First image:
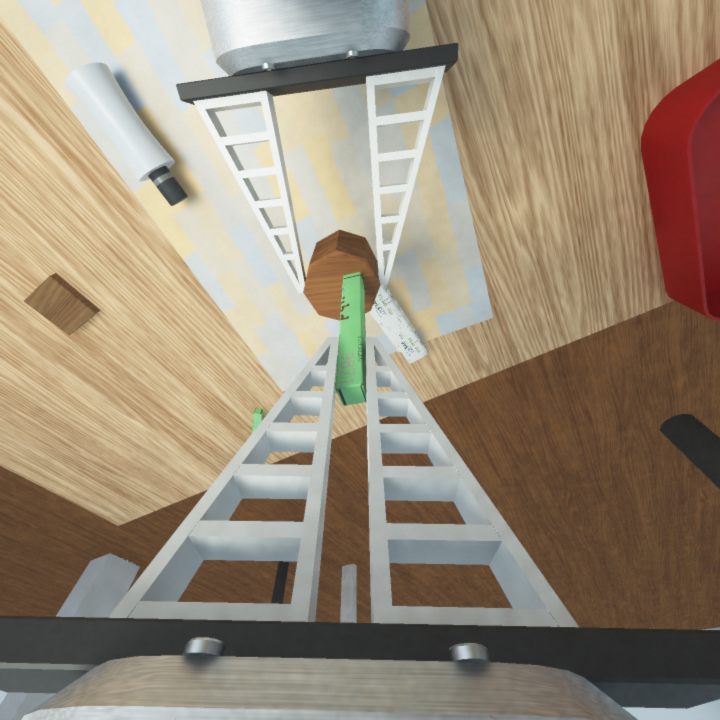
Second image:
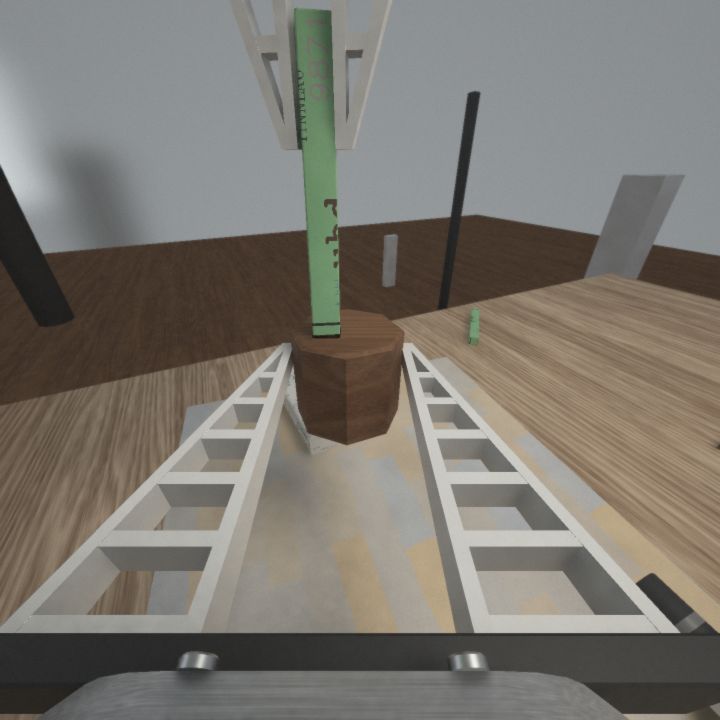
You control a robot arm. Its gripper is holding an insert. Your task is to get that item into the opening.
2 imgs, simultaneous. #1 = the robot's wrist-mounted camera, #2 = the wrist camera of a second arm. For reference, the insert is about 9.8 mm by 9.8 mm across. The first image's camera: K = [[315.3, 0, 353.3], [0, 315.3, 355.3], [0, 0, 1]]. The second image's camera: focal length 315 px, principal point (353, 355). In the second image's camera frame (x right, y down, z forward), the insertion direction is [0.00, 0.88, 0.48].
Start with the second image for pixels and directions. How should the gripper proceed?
Swing the insert's rear end 3° nearer to the camera, pivoting on its tip. Twist it 8° clockwise, as seen from its rear end. Move the insert 0.1 cm further from the camera. Then slide it straight in.
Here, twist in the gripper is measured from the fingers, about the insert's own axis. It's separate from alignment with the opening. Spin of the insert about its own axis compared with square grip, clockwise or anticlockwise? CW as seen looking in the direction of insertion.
Anticlockwise
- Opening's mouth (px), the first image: (353, 282)
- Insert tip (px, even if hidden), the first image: (353, 281)
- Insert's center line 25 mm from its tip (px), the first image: (353, 304)
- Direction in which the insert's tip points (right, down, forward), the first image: [0.01, -0.65, 0.76]
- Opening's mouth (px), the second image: (327, 332)
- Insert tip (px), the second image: (325, 331)
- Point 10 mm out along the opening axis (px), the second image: (325, 307)
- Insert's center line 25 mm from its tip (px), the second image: (323, 262)
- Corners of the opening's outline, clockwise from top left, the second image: (315, 326), (340, 326), (339, 337), (312, 337)
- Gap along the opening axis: 0.1 cm
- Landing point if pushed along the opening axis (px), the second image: (326, 333)
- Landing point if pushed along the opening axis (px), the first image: (353, 280)
